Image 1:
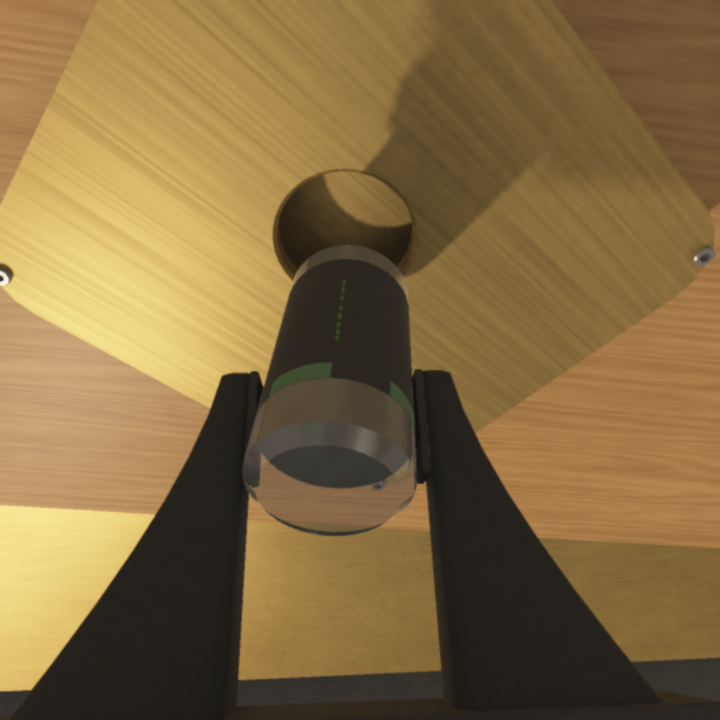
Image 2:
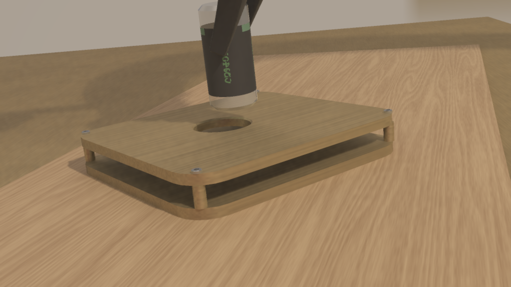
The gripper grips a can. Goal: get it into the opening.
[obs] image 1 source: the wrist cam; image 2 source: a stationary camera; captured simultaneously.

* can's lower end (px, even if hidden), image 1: (350, 292)
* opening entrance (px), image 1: (345, 241)
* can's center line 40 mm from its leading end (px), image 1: (333, 444)
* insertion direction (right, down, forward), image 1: [-0.01, -0.63, 0.77]
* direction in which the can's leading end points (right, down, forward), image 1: [0.04, -0.63, 0.77]
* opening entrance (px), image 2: (222, 124)
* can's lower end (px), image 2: (234, 105)
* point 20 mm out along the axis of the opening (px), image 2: (217, 83)
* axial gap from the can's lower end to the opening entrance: 8.9 mm
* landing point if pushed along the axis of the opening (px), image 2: (236, 123)
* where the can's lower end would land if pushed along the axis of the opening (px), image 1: (350, 270)

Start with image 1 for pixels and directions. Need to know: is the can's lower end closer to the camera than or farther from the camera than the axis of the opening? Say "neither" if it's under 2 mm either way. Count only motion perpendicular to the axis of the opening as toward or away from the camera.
farther

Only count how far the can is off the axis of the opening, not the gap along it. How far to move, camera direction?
6.7 mm toward the camera.

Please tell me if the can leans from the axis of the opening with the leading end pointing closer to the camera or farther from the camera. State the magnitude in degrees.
0 degrees

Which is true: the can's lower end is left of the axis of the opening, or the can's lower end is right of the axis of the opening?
right

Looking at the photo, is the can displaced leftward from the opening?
No
